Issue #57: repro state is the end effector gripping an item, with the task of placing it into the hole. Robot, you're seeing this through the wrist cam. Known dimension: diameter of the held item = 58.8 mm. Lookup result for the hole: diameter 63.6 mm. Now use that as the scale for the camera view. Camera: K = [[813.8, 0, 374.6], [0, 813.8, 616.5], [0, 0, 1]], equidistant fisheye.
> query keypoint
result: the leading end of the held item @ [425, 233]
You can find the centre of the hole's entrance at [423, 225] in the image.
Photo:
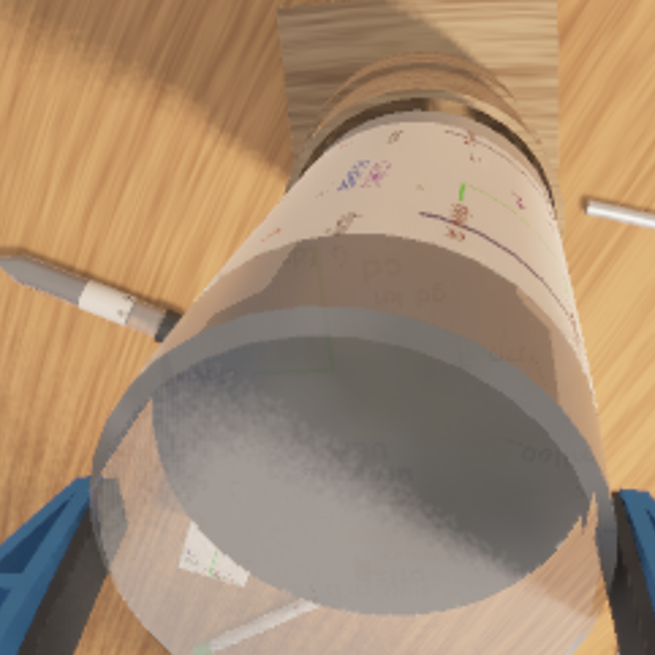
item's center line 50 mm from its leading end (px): [403, 317]
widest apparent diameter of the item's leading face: 240 px
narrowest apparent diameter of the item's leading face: 219 px
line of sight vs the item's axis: 18°
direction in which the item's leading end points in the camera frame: [0.13, -0.70, 0.71]
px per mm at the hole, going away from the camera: 3.9
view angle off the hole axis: 17°
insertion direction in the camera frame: [0.05, -0.70, 0.71]
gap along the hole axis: 10.2 mm
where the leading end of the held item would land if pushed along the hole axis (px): [425, 220]

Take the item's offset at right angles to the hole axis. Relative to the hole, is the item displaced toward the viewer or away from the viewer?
Toward the viewer

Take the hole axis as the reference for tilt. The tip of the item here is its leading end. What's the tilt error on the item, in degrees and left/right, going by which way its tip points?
4° right

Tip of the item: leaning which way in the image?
Right
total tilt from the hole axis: 4°
